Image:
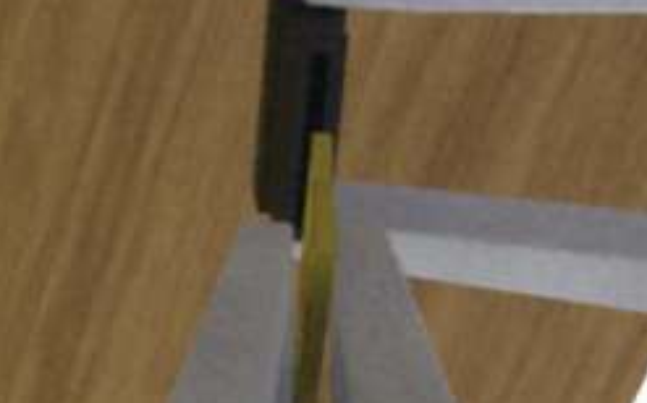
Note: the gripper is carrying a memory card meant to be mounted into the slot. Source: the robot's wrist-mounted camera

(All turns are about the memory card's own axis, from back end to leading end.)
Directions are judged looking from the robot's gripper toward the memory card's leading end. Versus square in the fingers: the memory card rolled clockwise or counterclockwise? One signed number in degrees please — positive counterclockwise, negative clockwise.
-5
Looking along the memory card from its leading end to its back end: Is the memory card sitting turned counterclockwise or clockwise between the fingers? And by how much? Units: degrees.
Counterclockwise, 5°
